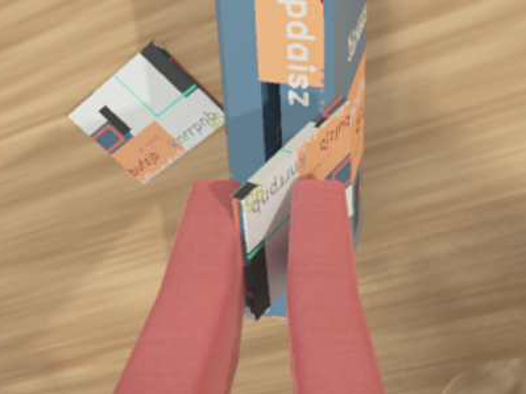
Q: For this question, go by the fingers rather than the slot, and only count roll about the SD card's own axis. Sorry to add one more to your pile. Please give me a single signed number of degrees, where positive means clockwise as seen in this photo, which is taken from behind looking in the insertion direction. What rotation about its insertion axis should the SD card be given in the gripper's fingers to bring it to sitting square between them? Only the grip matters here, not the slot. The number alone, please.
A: 2
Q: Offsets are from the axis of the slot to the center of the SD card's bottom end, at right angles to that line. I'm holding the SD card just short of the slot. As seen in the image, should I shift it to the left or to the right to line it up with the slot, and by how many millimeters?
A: To the left, 13 mm
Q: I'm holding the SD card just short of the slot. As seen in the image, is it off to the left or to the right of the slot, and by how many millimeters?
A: To the right, 13 mm
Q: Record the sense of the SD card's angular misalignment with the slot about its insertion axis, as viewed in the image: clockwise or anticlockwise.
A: anticlockwise
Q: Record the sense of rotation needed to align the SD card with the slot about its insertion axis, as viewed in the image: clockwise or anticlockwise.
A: clockwise
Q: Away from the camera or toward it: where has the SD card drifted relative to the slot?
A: Toward it
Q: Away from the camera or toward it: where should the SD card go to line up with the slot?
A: Away from it
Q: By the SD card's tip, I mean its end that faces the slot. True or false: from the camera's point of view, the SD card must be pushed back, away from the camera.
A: True
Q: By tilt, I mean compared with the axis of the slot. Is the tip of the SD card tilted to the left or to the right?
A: The tip is tilted to the right.
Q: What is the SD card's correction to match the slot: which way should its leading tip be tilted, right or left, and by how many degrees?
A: Left, 17 degrees
